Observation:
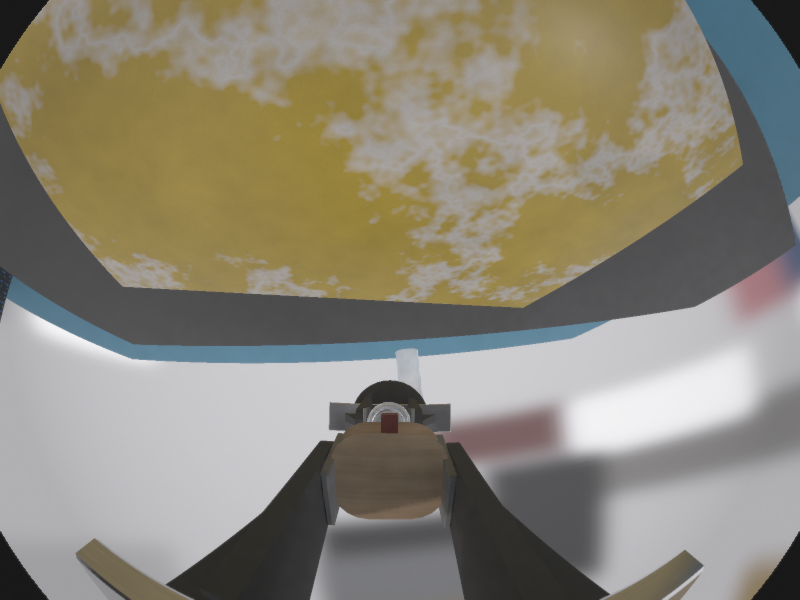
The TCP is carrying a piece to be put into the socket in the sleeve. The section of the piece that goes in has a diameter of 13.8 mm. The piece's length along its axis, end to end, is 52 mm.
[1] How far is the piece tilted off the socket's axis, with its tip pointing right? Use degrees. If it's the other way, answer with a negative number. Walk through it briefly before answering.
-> Tip at (388, 426)
50 mm back along its center line: (389, 476)
If it were straight, that would be at (385, 441)
The difference has a component of 3.6 px right
At about 4.11 px/mm, that's 3.6 / 4.11 = 0.9 mm
Its back end leans asin(0.9 / 50) = 1° that way, so its tip points left
Answer: -1
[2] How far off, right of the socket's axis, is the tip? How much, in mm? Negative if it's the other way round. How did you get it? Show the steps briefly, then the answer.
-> Tip at (388, 426), socket at (388, 424)
Gap along the axis ≈ 12.0 mm
Pushed straight in, it lands at (388, 424)
Its miss has a component of 0.1 px right
Scale that way ≈ 2.21 px/mm
Offset = 0.1 / 2.21 = 0.0 mm
Answer: 0.0
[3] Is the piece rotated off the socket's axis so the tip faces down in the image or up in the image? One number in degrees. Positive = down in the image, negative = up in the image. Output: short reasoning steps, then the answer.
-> Tip at (388, 426)
50 mm back along its center line: (389, 476)
If it were straight, that would be at (385, 441)
The difference has a component of 35.9 px down in the image
At about 3.83 px/mm, that's 35.9 / 3.83 = 9.4 mm
Its back end leans asin(9.4 / 50) = 11° that way, so its tip points up in the image
Answer: -11
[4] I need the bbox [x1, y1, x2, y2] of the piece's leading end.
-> [372, 411, 404, 440]
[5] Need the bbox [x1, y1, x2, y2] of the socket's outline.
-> [372, 409, 404, 440]
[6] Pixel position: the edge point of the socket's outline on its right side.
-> (404, 424)
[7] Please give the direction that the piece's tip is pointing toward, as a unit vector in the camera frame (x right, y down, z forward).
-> [-0.04, 0.17, 0.98]
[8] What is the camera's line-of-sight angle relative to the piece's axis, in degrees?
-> 15
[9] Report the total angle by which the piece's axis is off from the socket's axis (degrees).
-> 11
